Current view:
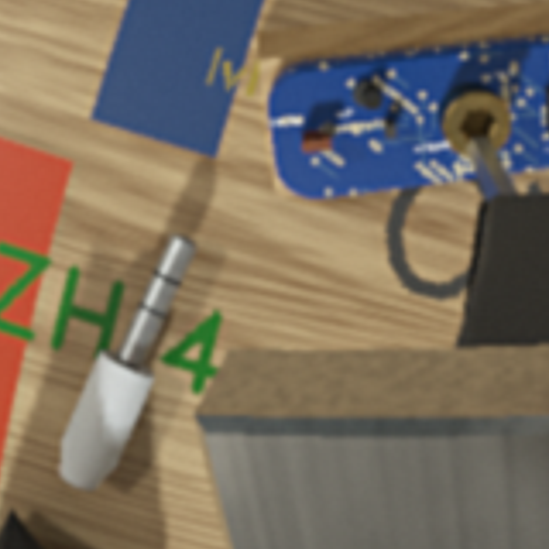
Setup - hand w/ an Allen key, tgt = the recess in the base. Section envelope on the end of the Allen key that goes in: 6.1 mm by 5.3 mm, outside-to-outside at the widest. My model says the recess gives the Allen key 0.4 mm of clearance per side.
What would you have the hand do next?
Move the Allen key 4.8 mm toward the top of the picture. Then guide it straight in.
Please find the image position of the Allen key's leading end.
[479, 148]
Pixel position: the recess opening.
[478, 126]
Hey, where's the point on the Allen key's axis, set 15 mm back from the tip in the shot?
[492, 174]
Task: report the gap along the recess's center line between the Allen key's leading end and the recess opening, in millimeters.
0.2
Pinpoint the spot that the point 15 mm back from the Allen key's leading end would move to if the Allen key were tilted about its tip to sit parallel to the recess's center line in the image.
[495, 173]
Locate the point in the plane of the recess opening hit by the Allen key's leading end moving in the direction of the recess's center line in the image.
[479, 148]
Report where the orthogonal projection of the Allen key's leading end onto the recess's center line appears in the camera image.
[478, 126]
